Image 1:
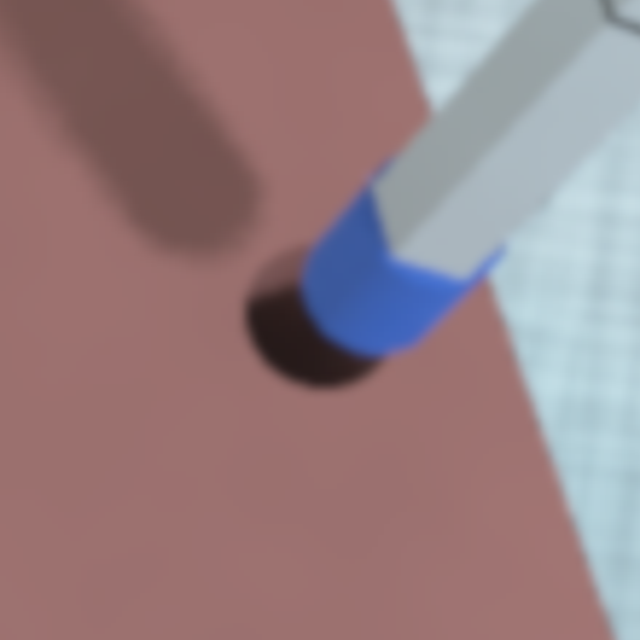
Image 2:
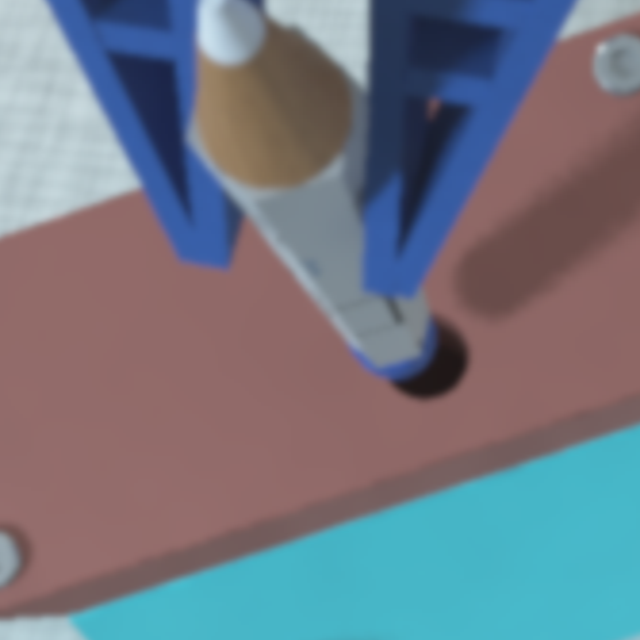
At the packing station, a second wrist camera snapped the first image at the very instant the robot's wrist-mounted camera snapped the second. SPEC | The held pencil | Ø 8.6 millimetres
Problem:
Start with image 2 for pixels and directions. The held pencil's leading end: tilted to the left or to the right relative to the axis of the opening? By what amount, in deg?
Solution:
0°
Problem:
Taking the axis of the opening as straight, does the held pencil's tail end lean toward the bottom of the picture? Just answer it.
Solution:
yes
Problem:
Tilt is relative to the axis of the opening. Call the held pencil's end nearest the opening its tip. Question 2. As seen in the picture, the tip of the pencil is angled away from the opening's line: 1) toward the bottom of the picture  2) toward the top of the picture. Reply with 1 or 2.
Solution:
2
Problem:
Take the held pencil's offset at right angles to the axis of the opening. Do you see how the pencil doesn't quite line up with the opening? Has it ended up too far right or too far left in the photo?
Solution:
It's ended up too far left.
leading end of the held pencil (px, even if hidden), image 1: x=369, y=291
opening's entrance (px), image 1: x=322, y=315
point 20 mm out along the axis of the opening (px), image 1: x=418, y=198
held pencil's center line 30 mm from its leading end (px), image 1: x=554, y=91
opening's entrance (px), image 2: x=425, y=355
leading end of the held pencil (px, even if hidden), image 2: x=394, y=338
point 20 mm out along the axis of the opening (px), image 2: x=417, y=332
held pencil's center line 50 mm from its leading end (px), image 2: x=362, y=278
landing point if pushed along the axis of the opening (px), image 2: x=400, y=352
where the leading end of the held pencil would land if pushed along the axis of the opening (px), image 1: x=314, y=356
